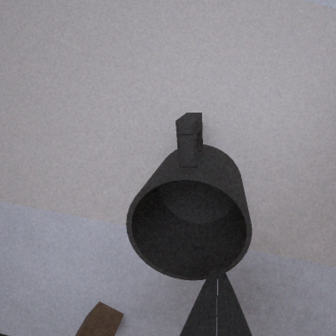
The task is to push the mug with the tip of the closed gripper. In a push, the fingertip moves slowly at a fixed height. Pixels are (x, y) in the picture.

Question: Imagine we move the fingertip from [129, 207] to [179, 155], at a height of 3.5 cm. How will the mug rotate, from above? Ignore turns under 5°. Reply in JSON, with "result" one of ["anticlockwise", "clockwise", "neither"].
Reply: {"result": "clockwise"}
